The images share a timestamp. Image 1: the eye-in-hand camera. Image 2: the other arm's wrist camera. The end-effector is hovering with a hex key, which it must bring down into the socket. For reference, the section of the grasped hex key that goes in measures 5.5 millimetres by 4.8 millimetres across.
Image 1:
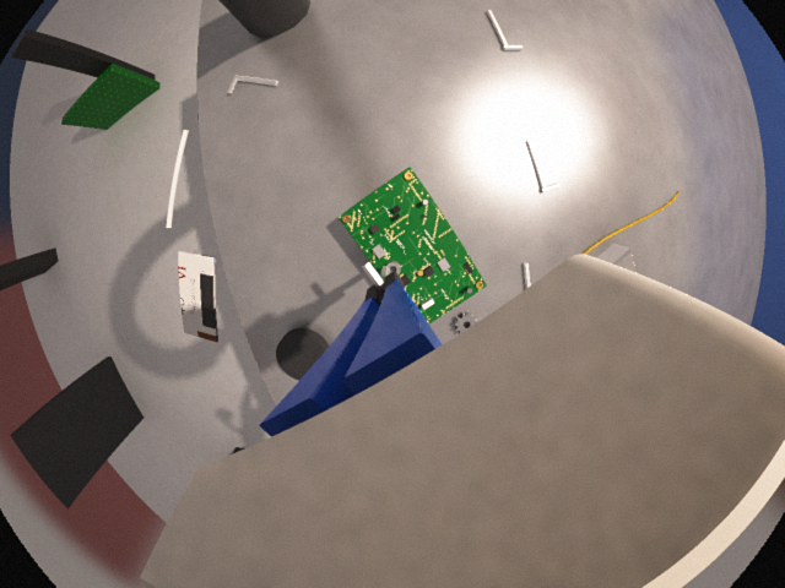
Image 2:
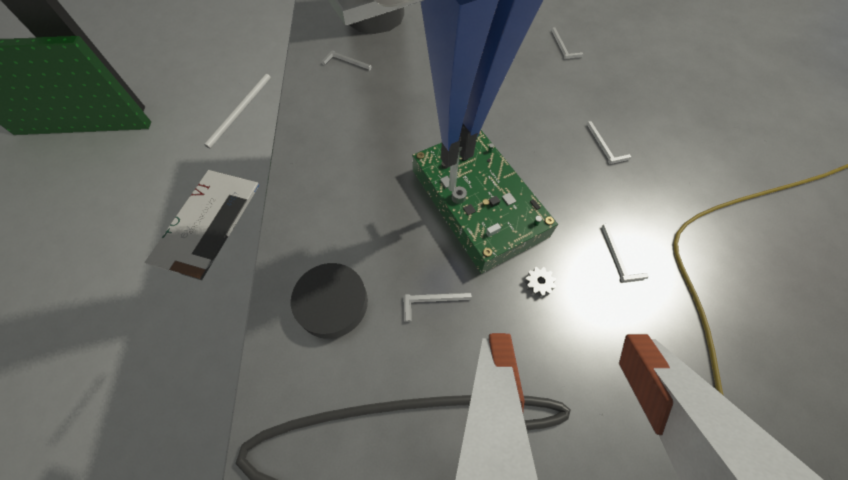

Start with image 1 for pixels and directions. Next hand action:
Move the hex key 6.3 mm to the right and 1.1 mm toward the bottom of the picture. Then slide it straight in.
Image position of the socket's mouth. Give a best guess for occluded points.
(393, 269)
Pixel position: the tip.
(384, 268)
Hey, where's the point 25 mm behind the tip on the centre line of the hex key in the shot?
(384, 277)
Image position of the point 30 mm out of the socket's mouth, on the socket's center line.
(393, 279)
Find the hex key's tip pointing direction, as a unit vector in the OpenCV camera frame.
[0.00, -0.29, 0.96]
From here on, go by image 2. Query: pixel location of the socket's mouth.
(459, 192)
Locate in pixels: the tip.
(451, 188)
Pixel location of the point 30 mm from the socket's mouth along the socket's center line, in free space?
(463, 168)
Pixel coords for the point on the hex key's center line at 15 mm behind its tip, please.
(453, 177)
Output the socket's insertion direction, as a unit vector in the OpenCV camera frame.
[-0.01, 0.46, 0.89]
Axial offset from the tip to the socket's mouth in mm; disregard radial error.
2.2 mm
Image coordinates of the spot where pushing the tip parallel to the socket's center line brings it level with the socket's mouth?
(451, 190)
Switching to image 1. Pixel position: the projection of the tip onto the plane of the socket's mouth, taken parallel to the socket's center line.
(385, 268)
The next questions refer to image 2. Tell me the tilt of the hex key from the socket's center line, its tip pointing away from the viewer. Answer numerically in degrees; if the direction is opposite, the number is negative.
0
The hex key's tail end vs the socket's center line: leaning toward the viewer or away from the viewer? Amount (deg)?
0 deg
